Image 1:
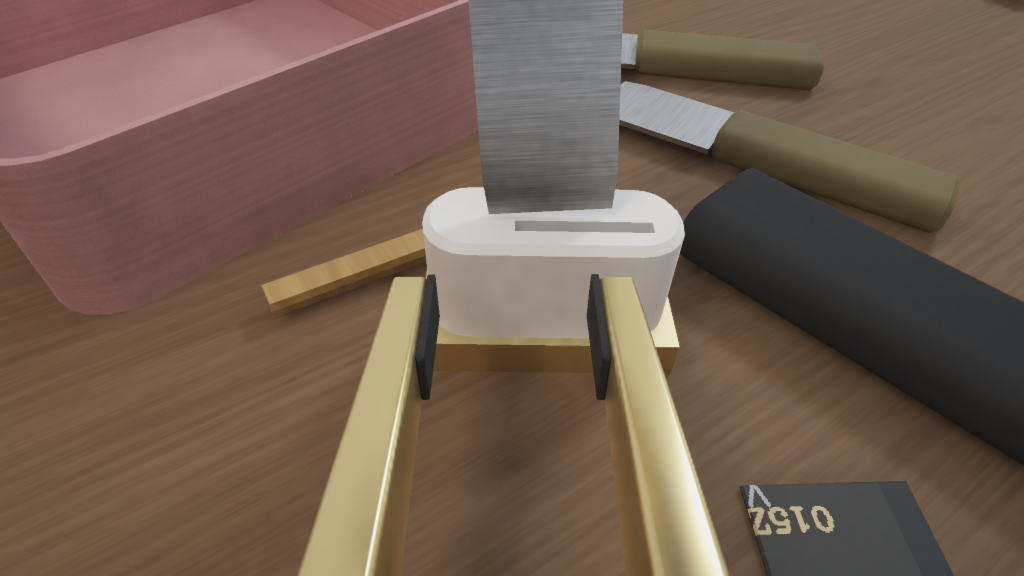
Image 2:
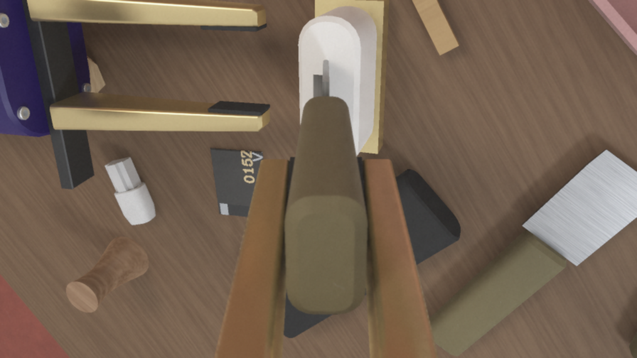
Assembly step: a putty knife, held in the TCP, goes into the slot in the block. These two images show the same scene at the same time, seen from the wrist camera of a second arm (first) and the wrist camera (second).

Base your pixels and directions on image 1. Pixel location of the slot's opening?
[584, 226]
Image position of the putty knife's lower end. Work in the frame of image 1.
[550, 210]
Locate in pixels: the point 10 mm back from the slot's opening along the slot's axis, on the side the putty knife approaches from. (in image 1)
[589, 188]
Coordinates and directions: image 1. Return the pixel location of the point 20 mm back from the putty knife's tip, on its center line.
[548, 115]
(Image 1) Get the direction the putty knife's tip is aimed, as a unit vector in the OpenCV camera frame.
[0.05, 0.87, 0.49]
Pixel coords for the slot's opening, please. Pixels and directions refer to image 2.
[317, 114]
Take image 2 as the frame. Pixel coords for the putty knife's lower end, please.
[325, 97]
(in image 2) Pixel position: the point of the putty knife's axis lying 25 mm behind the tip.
[325, 115]
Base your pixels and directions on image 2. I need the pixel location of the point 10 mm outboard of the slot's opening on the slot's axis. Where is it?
[309, 123]
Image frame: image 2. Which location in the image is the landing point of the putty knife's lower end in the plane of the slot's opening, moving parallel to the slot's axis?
[327, 96]
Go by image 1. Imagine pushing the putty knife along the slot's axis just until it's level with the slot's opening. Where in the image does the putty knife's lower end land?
[549, 215]
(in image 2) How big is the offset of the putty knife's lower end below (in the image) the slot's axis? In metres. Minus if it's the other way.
-0.0072
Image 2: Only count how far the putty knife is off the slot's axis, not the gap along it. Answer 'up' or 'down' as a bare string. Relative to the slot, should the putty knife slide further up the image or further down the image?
down
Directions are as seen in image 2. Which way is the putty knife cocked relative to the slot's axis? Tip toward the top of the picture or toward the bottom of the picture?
down
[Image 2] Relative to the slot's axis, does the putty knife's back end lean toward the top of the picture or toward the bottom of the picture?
up
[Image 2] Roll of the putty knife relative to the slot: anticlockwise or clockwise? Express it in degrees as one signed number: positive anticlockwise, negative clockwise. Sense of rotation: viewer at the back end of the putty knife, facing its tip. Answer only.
+1
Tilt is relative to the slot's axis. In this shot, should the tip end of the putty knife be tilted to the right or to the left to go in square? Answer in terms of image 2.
It should be tilted to the right.
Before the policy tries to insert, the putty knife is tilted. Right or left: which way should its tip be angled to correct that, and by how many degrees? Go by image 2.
Right, 17 degrees
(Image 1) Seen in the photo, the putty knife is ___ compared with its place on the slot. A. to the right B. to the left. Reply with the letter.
B
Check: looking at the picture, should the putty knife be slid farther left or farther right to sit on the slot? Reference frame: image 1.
Farther right
